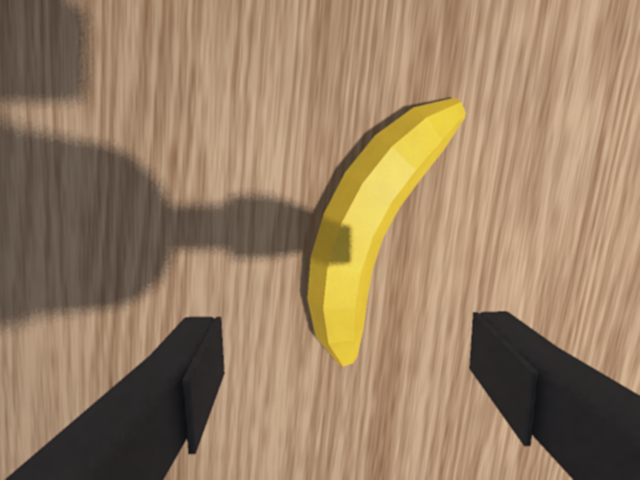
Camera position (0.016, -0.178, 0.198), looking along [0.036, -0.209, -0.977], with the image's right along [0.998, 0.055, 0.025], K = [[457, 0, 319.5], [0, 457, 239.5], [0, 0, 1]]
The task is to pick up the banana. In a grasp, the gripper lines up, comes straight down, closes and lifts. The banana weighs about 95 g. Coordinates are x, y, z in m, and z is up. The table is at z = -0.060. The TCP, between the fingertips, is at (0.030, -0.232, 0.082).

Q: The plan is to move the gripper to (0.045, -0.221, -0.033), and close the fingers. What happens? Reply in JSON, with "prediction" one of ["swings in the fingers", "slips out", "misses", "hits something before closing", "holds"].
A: {"prediction": "slips out"}
